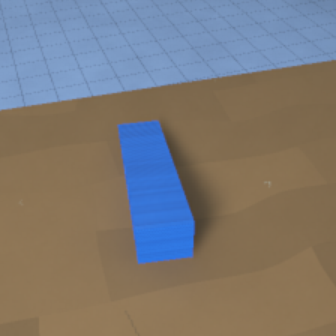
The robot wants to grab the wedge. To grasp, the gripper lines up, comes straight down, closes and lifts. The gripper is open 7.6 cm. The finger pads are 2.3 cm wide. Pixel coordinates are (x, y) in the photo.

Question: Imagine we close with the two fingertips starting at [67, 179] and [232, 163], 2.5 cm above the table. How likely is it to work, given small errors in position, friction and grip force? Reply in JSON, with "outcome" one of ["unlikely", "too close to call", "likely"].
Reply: {"outcome": "unlikely"}
